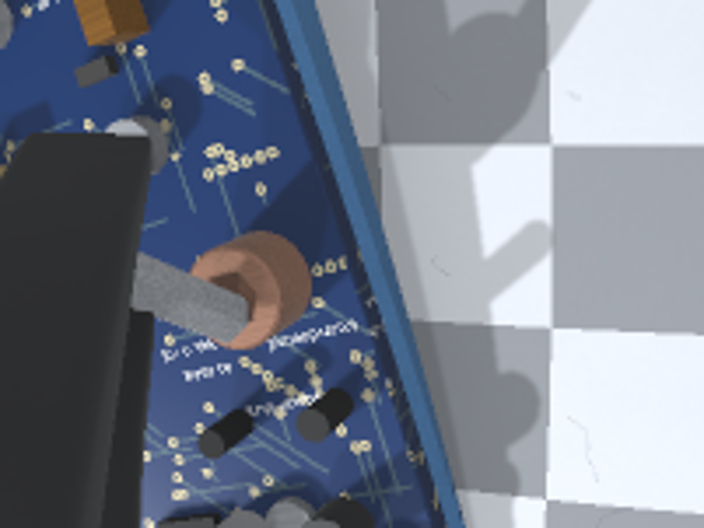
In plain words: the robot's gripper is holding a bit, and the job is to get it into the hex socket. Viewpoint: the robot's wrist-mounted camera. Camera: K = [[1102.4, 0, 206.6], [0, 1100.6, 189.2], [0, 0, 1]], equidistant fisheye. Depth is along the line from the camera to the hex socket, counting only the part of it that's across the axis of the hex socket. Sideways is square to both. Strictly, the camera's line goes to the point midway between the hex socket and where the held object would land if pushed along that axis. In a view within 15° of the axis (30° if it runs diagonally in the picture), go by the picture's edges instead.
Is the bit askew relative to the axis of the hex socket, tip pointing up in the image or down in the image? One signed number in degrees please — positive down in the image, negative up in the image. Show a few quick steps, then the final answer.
Tip at (228, 318)
10 mm back along its center line: (173, 296)
If it were straight, that would be at (183, 344)
The difference has a component of 46.8 px up in the image
At about 9.46 px/mm, that's 46.8 / 9.46 = 4.9 mm
Its back end leans asin(4.9 / 10) = 29° that way, so its tip points down in the image
Final answer: 29
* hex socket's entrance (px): (230, 299)
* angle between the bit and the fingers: 56 deg
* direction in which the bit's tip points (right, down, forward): [0.60, 0.32, 0.73]
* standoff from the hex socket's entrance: 1.5 mm
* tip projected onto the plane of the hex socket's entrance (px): (235, 315)
